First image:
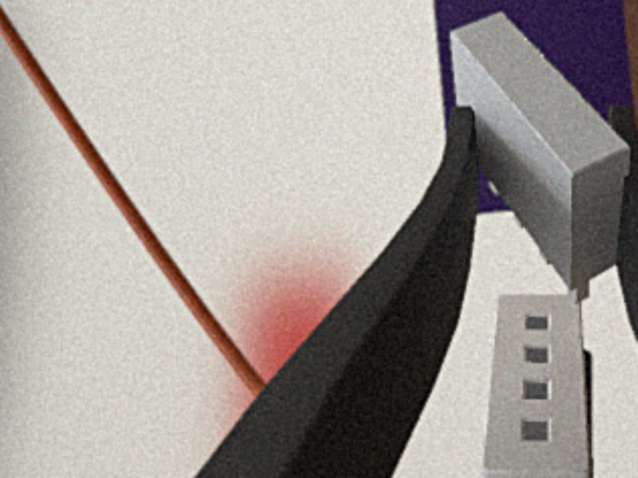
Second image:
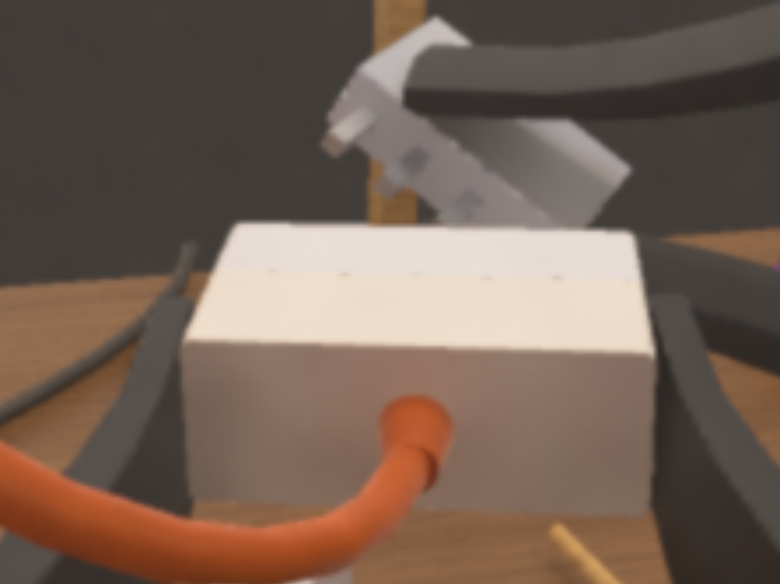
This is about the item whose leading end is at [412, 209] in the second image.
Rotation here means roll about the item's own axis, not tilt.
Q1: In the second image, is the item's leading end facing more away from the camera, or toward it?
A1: toward
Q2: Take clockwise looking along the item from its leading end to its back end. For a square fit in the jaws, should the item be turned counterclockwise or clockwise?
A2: counterclockwise
